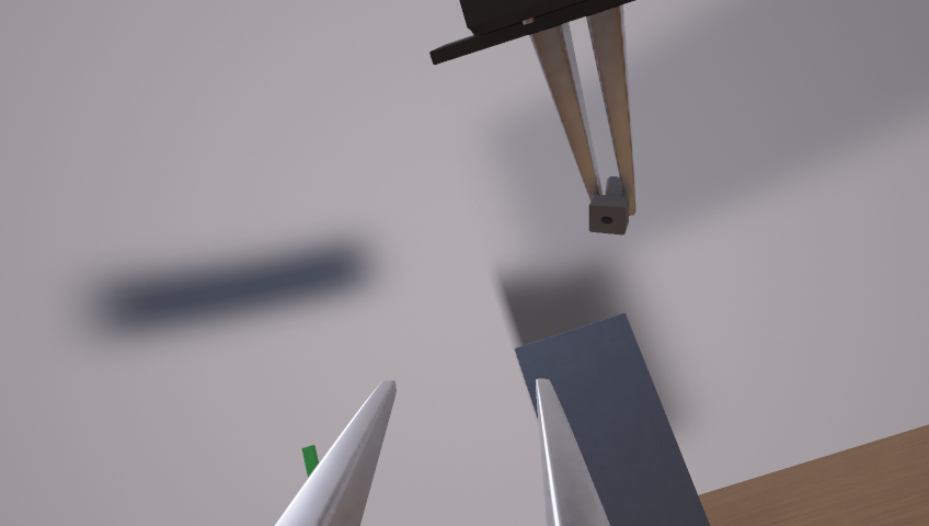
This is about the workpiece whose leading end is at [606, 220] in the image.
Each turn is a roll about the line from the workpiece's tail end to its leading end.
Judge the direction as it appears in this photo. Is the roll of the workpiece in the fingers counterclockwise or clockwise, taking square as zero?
Clockwise
